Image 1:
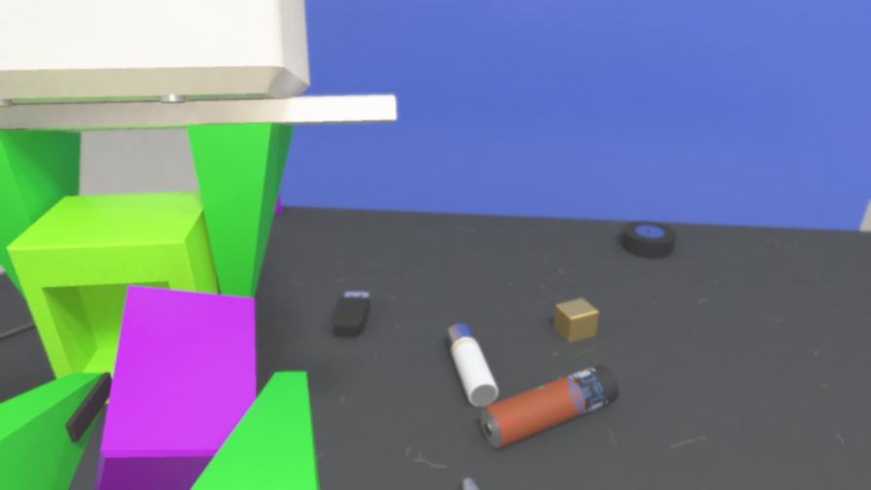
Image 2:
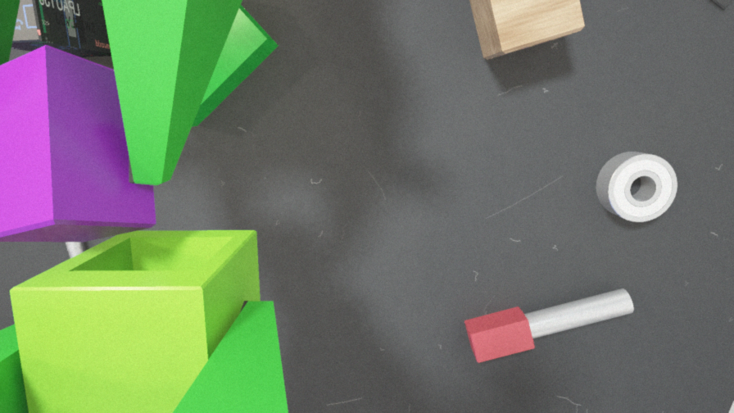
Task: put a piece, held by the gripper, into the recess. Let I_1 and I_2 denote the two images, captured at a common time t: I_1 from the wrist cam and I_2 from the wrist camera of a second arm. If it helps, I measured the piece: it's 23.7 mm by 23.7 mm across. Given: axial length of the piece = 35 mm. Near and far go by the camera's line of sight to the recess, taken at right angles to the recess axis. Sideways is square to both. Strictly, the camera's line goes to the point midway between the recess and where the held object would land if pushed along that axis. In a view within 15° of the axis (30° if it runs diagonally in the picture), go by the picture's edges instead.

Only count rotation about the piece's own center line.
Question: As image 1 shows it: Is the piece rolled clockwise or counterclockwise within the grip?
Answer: clockwise
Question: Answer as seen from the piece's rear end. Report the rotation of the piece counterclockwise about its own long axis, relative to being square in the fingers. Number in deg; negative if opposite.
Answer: -25
